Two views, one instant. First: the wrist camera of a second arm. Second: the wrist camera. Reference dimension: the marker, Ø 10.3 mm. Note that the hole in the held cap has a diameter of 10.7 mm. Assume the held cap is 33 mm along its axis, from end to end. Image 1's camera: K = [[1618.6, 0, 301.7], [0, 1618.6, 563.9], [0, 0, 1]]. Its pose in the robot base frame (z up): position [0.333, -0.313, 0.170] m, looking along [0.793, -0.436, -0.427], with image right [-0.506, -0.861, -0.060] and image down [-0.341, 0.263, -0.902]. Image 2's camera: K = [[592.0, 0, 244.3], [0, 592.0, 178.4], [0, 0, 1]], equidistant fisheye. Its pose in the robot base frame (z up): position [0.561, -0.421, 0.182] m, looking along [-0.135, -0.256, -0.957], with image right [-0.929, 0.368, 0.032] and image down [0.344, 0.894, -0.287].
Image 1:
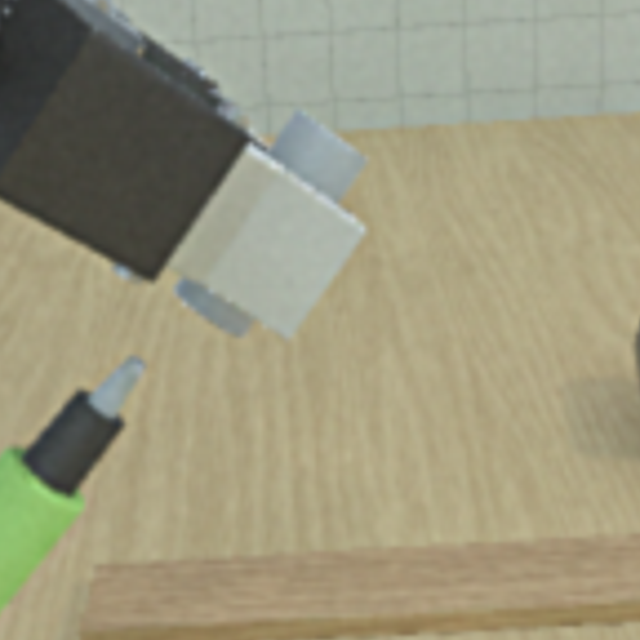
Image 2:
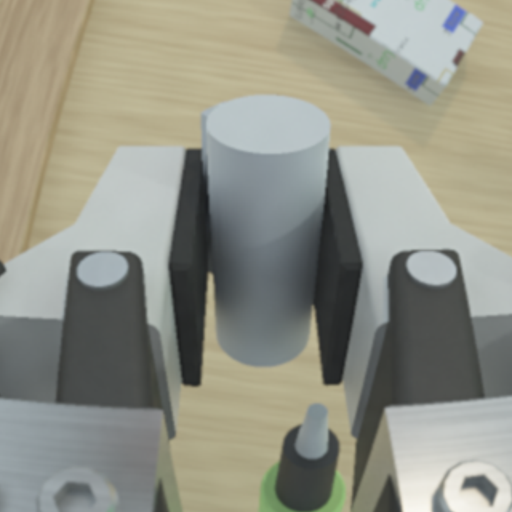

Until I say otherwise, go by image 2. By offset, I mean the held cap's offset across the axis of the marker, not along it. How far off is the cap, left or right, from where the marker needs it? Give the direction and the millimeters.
9.1 mm left
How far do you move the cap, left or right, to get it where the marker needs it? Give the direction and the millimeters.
9.1 mm right
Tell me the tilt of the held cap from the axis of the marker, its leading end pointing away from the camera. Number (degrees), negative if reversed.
+3.7
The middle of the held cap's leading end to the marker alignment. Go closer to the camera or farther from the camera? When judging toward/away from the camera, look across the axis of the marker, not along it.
Closer
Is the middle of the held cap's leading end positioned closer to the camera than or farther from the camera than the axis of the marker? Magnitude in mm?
4.7 mm farther
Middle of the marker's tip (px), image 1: (138, 360)
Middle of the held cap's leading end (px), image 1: (208, 314)
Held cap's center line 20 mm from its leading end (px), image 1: (281, 208)
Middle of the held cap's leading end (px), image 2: (262, 332)
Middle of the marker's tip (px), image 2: (317, 411)
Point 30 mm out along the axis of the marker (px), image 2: (342, 250)
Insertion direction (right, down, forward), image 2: [-0.02, 0.87, 0.50]
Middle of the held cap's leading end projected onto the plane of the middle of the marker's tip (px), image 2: (260, 381)
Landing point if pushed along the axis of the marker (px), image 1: (165, 367)
